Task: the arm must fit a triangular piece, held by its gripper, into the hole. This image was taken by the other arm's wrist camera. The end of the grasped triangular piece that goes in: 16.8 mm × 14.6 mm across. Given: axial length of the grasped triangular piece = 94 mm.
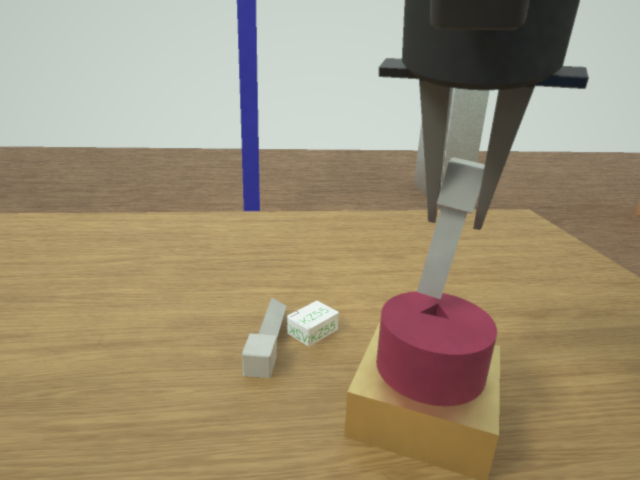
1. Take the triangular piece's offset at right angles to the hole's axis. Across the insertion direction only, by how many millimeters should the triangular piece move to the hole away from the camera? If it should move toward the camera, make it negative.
-5.9 mm
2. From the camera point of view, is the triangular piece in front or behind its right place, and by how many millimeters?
Behind, 5.9 mm
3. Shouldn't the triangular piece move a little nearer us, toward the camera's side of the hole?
Yes
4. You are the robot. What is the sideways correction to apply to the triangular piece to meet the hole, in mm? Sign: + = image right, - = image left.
+6.1 mm
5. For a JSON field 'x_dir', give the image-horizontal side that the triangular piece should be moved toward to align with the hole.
right
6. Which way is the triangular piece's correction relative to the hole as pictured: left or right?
Right
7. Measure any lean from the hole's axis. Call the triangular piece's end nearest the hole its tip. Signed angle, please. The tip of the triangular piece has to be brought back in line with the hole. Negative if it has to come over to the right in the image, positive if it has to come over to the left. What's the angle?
-7.1°
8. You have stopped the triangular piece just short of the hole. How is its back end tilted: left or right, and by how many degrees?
Right, 7.1°
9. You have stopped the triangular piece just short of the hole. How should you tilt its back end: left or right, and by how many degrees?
Left, 7.1°
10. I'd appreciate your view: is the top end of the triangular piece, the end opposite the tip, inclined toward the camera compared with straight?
No
